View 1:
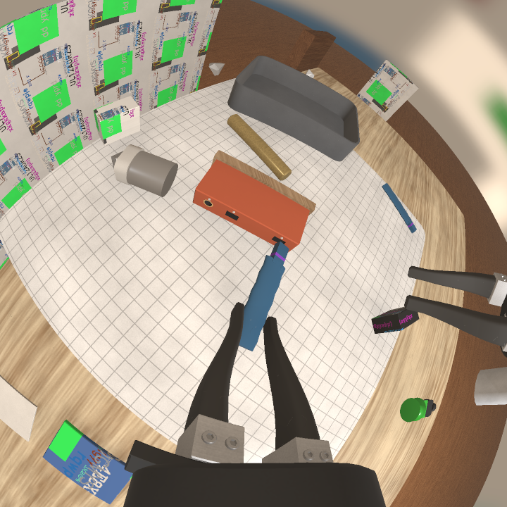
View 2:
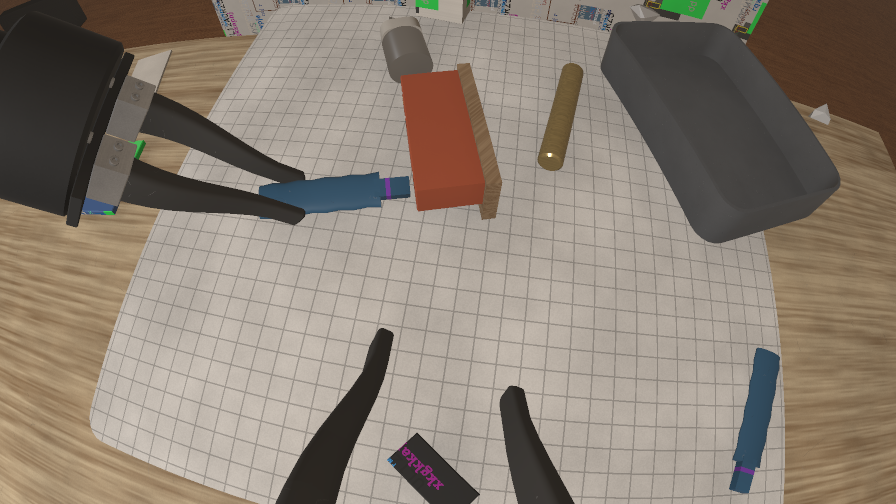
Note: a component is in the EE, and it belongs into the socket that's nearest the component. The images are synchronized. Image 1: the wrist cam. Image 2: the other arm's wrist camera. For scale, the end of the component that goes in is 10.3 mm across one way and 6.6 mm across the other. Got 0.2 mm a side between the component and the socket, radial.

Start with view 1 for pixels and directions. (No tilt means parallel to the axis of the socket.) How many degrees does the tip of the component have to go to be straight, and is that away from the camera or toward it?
2.0°, toward the camera
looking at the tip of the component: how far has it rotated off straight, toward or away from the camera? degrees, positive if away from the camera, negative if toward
+2.0°
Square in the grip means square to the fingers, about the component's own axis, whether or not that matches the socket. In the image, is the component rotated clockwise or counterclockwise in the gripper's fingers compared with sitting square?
clockwise
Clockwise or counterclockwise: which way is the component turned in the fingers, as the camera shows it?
clockwise
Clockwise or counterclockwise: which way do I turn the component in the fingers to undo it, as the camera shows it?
counterclockwise
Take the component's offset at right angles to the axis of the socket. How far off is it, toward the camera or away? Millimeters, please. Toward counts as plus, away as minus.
-1.3 mm
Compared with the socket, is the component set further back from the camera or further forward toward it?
Further back
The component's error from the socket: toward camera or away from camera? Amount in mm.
Away from camera, 1.3 mm.
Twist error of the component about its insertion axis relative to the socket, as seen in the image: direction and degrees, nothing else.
clockwise 16.2°
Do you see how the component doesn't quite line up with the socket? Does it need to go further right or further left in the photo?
It needs to go further left.
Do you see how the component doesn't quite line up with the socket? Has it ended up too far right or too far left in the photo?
It's ended up too far right.
